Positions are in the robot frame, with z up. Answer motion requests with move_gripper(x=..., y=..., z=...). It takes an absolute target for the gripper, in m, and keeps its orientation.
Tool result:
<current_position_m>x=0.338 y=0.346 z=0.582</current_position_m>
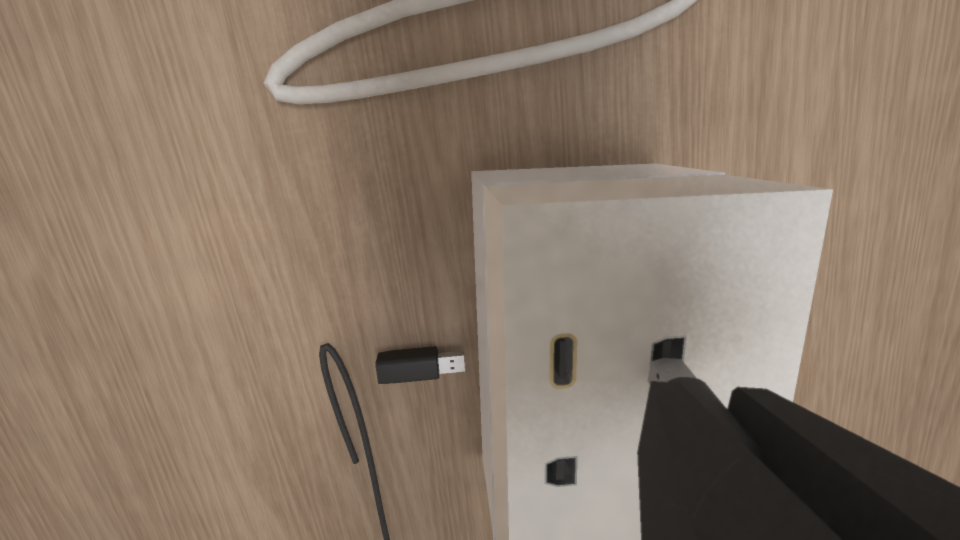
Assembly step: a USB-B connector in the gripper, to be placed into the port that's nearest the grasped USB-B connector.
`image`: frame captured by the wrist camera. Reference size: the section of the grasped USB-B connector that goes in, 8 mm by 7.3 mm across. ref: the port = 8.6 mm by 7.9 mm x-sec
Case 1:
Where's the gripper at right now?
x=0.338 y=0.346 z=0.582
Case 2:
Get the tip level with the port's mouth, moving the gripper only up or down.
move_gripper(x=0.338, y=0.346, z=0.580)
